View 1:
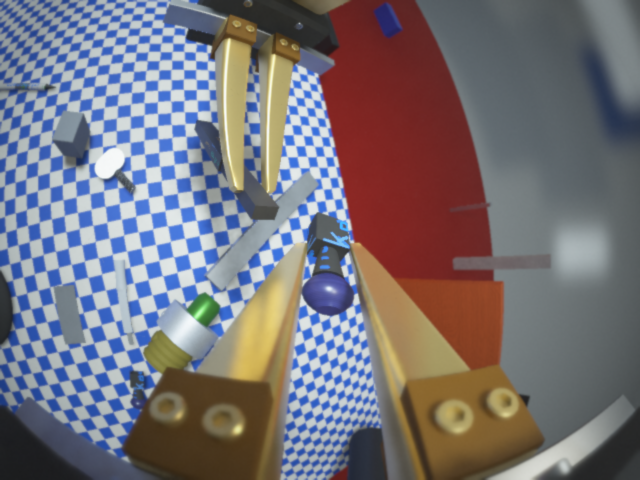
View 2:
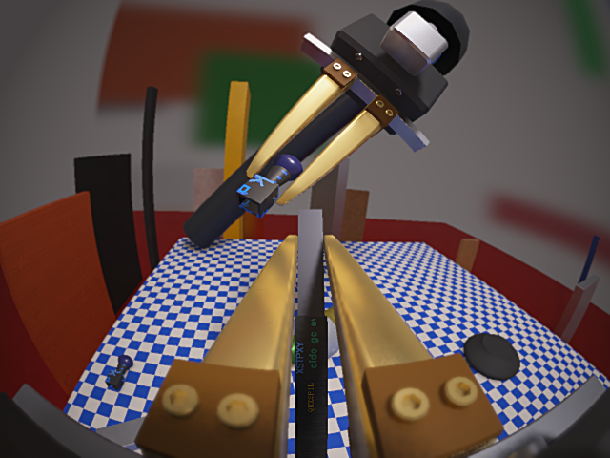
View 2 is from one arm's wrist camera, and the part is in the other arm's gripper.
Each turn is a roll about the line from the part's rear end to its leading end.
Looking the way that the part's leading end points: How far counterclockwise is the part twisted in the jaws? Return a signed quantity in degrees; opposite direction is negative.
-24.4
